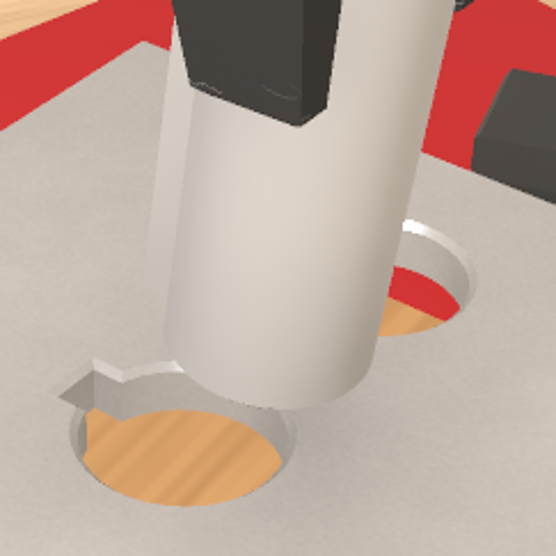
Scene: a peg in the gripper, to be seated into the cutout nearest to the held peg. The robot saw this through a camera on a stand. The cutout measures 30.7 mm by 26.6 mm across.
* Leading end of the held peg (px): (267, 343)
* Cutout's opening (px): (182, 430)
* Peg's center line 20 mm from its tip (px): (291, 214)
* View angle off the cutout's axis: 50°
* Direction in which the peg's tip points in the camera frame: [-0.09, 0.67, 0.73]
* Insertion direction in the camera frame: [0.00, 0.73, 0.69]
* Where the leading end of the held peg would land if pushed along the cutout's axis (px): (263, 414)
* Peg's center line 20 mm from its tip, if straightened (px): (275, 206)
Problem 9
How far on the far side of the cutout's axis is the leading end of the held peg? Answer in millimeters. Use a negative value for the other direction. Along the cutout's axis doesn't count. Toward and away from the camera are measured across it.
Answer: +3.8
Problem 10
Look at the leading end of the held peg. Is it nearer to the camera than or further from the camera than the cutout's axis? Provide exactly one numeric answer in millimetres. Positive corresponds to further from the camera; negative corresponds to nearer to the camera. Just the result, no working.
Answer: +3.8
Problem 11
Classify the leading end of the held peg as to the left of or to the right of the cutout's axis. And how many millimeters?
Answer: 10.1 mm right
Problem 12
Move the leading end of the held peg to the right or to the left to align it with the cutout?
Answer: Left
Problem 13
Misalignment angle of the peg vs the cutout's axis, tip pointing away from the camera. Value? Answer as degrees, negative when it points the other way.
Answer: +4
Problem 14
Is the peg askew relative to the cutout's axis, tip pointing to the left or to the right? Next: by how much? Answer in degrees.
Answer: 5° left
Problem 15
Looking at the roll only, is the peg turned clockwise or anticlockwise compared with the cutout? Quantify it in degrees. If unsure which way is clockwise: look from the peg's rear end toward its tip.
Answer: 0°
